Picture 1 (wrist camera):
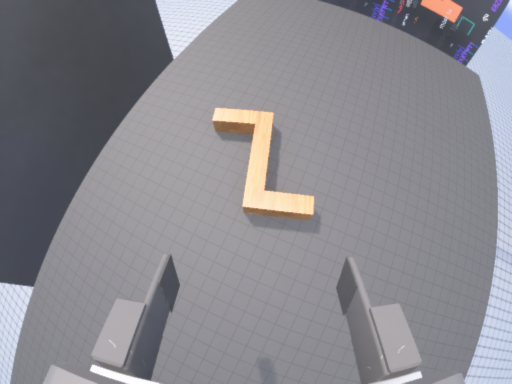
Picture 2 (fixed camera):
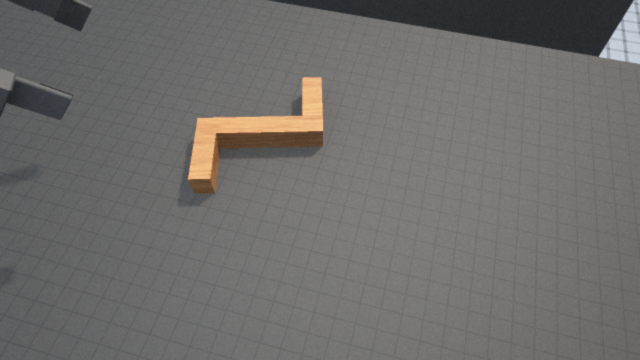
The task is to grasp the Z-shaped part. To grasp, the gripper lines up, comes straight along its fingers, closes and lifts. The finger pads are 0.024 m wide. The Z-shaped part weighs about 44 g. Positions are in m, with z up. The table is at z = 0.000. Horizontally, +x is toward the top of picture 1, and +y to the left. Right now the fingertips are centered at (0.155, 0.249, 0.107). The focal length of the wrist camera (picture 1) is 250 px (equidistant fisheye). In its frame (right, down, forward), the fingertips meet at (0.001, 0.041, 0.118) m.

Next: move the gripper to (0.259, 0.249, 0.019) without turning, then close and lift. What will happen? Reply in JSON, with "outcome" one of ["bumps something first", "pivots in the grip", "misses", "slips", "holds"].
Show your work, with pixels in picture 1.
Open fingertips: (214, 165) and (301, 166)
Their height above the table: 0.019 m
Way in: clear.
The fingers overlap it by 0.018 m from their tips.
Width at the pads: 0.019 m
Once gripped, the pads press on it head-on.
Weight: about 44 g
Center of mass: (259, 159)
The pads can hold that.
Answer: {"outcome": "holds"}

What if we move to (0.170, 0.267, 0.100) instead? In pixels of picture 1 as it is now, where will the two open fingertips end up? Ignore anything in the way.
(152, 243) and (303, 248)

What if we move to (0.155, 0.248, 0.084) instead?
(189, 272) and (330, 274)
